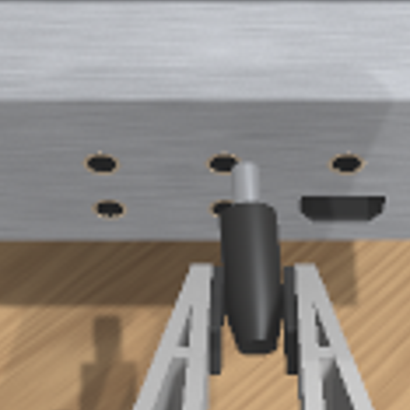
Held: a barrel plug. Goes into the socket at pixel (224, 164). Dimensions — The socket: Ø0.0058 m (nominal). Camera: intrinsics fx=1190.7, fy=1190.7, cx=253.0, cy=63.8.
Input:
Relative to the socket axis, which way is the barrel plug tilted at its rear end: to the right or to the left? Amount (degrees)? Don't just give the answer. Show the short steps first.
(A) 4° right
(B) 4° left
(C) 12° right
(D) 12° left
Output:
Tip at (244,166)
30 mm back along its center line: (254,309)
If it were straight, that would be at (243,306)
The difference has a component of 11.2 px to the right
At about 5.62 px/mm, that's 11.2 / 5.62 = 2.0 mm
Its rear end leans asin(2.0 / 30) = 4° that way, so its tip points to the left
=> A
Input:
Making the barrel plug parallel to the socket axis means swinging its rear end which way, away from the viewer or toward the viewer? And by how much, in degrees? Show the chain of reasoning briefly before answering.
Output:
If it were straight, the barrel plug would be seen about 55° from end-on
It's seen about 58° from end-on
Its rear end leans 58 - 55 = 3° away from the viewer, so its tip points toward the viewer
=> toward, 3°
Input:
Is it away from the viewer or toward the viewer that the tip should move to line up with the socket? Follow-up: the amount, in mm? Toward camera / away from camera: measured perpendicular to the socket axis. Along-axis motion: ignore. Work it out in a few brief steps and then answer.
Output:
Tip at (244,166), socket at (224,164)
Gap along the axis ≈ 4.1 mm
Pushed straight in, it lands at (244,149)
Its miss has a component of 15.3 px toward the viewer
Scale that way ≈ 2.92 px/mm
Offset = 15.3 / 2.92 = 5.2 mm
=> away, 5.2 mm
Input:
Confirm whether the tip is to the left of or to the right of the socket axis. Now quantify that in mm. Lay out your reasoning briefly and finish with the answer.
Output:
Tip at (244,166), socket at (224,164)
Gap along the axis ≈ 4.1 mm
Pushed straight in, it lands at (244,149)
Its miss has a component of 20.2 px to the right
Scale that way ≈ 5.07 px/mm
Offset = 20.2 / 5.07 = 4.0 mm
=> right, 4.0 mm
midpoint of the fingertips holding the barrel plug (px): (253,287)
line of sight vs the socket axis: 55°
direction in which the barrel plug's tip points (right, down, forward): [-0.07, -0.80, 0.59]
